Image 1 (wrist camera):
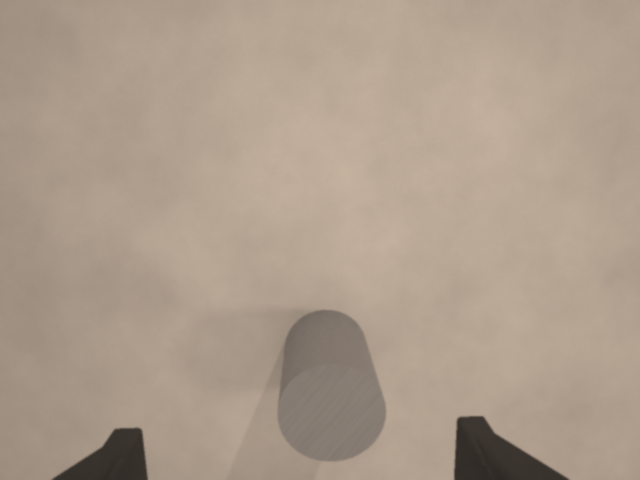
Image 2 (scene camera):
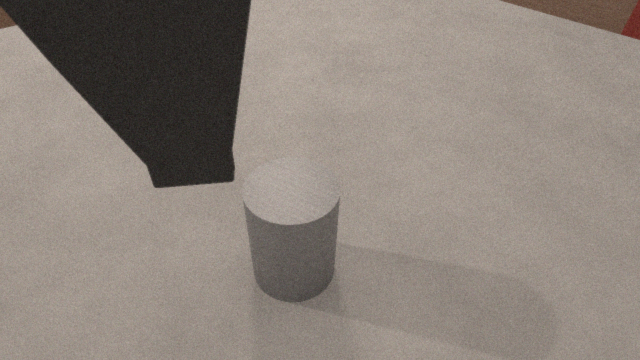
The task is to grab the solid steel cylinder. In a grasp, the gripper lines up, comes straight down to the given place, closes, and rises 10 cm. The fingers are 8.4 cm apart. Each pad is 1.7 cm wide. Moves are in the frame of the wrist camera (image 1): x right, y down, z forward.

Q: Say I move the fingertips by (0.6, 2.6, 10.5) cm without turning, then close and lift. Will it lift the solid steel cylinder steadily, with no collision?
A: Yes

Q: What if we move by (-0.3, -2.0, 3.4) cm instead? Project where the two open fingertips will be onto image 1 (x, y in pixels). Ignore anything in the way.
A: (177, 351) and (416, 344)

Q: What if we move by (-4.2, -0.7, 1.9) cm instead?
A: (35, 406) and (303, 397)

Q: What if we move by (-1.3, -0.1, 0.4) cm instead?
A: (104, 450) and (404, 440)
